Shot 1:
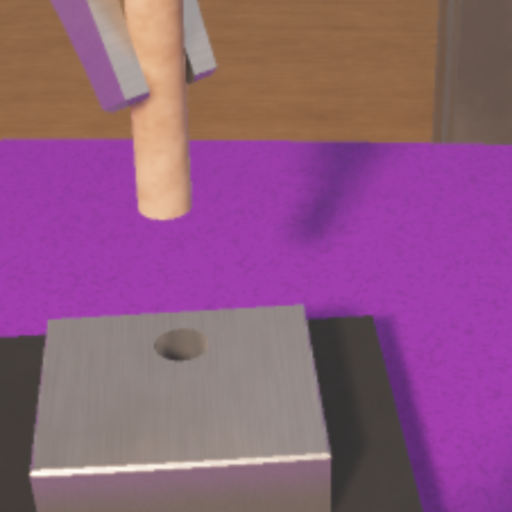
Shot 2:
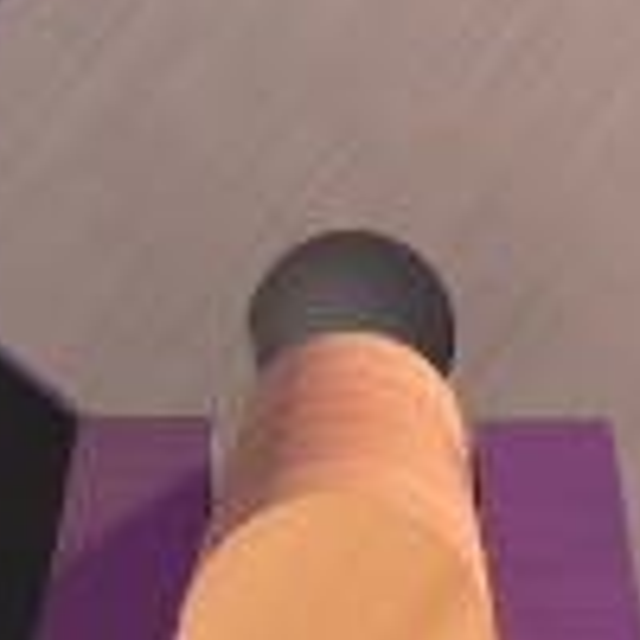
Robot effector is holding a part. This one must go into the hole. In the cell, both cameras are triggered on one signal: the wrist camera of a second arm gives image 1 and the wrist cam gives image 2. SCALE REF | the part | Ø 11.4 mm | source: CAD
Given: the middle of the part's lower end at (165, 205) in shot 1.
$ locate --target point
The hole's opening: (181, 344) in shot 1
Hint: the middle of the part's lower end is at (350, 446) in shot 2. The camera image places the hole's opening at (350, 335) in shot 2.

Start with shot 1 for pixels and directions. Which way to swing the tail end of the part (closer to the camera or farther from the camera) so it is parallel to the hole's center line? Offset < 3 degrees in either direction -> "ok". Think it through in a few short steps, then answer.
If it were straight, the part would be seen about 61° from end-on
It's seen about 61° from end-on
Its tail end leans 61 - 61 = 0°
Final answer: ok

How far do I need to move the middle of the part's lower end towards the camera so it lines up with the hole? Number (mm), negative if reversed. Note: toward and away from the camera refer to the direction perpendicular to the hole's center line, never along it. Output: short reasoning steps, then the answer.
Tip at (165, 205), hole at (181, 344)
Gap along the axis ≈ 35.0 mm
Pushed straight in, it lands at (175, 340)
Its miss has a component of 4.6 px farther from the camera
Scale that way ≈ 2.58 px/mm
Offset = 4.6 / 2.58 = 1.8 mm
Final answer: 1.8

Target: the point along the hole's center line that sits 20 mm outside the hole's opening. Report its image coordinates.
(175, 269)

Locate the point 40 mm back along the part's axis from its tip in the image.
(155, 28)

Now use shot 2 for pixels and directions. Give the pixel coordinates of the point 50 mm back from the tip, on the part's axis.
(339, 607)

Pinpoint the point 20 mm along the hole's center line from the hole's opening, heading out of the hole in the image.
(350, 370)

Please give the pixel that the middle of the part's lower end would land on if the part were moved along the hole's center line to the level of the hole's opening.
(350, 373)

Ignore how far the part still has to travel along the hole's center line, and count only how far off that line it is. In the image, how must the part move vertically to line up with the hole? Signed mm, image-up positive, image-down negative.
+2.2 mm

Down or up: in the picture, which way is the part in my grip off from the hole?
down

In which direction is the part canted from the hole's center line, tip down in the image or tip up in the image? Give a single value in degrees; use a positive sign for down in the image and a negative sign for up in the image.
0
